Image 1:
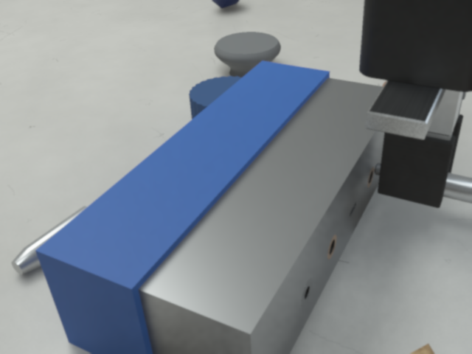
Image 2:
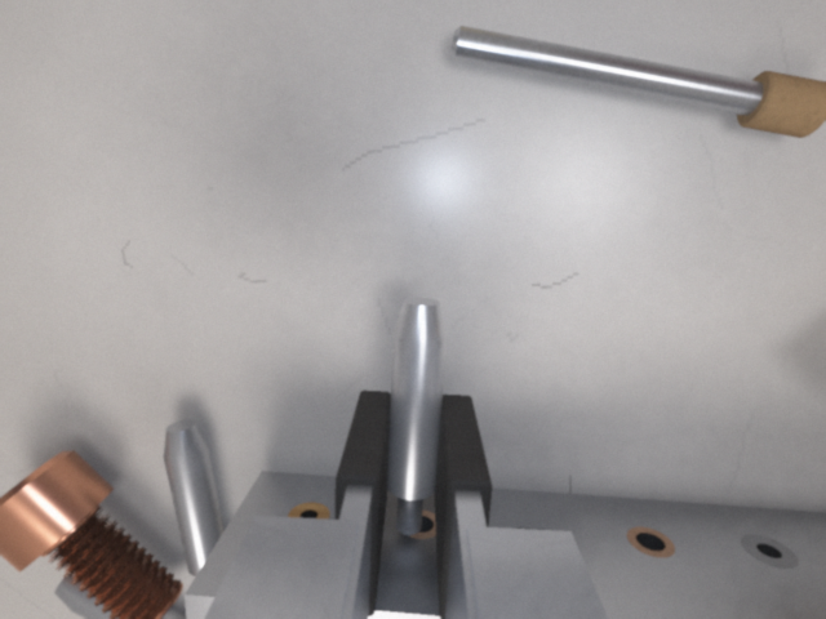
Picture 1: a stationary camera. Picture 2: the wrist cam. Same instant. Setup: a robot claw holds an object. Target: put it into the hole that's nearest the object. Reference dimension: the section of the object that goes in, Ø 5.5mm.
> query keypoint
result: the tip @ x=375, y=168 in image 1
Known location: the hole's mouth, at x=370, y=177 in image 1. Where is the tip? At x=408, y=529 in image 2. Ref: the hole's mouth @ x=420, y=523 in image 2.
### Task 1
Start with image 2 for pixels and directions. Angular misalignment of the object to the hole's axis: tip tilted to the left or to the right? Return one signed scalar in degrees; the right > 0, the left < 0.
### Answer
-0.4

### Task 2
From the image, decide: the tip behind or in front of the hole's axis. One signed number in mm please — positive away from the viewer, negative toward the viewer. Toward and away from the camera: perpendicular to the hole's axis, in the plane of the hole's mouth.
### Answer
-3.5

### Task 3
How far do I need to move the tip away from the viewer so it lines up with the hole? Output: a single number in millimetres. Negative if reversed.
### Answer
+3.5

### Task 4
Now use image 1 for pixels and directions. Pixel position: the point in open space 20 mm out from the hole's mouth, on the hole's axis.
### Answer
x=416, y=187

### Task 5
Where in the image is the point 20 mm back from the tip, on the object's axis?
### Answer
x=421, y=179

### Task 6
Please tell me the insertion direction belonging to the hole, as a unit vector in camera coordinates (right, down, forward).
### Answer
[-0.88, -0.23, 0.41]

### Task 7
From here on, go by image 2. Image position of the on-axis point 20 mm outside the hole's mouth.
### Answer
x=425, y=443

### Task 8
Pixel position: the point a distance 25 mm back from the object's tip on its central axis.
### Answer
x=414, y=424

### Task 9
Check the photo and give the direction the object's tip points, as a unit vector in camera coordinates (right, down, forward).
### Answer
[-0.05, 0.97, 0.25]

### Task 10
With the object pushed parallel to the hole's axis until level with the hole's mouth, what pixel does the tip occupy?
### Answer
x=408, y=533

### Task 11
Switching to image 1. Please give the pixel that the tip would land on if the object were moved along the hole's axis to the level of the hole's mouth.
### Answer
x=373, y=167
